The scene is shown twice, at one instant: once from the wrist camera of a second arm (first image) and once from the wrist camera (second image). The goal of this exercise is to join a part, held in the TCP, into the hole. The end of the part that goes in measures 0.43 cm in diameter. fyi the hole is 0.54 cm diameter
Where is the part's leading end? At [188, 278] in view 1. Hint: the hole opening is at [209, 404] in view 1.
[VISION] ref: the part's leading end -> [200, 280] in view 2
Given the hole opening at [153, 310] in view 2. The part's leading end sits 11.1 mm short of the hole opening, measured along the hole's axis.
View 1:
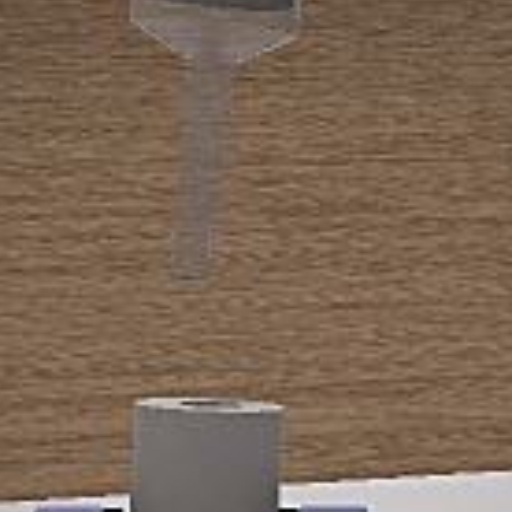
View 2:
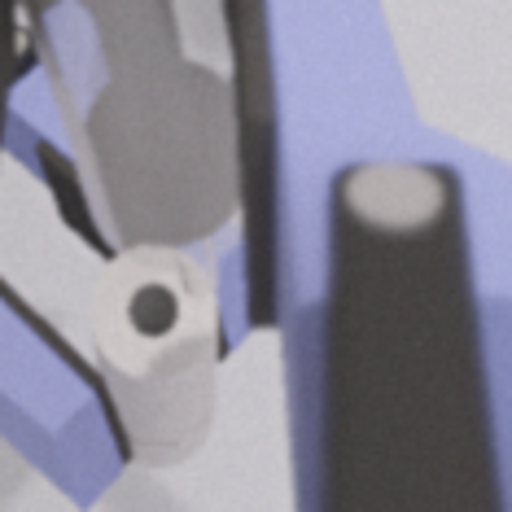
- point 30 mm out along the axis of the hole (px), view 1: [225, 70]
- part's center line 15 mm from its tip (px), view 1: [204, 117]
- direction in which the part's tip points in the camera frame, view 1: [-0.10, 0.99, -0.01]
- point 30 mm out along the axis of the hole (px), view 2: [146, 189]
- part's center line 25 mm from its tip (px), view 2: [172, 170]
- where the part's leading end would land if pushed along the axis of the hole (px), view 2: [200, 321]
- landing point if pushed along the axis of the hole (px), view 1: [182, 399]
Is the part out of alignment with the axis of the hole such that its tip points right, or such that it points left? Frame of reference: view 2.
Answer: right
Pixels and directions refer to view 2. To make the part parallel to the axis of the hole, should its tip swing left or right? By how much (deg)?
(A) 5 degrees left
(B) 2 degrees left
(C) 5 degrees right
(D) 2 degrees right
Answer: A
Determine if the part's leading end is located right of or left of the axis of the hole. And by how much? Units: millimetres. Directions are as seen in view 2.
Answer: 4.8 mm right
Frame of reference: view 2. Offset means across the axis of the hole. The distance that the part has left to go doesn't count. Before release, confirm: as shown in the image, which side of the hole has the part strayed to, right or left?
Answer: Right
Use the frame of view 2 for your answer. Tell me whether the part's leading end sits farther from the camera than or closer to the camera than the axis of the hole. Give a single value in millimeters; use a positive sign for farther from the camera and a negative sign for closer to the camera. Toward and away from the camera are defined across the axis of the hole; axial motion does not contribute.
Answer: -1.3
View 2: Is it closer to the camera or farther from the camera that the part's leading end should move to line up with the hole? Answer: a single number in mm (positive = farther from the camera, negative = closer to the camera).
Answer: +1.3
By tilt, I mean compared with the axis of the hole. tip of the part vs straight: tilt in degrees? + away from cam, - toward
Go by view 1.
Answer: +4°
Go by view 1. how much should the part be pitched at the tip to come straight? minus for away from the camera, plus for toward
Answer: +4°
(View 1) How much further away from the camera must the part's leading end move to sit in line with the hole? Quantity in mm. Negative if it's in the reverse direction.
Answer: -4.3
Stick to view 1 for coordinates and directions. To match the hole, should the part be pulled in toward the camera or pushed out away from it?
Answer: Pulled in
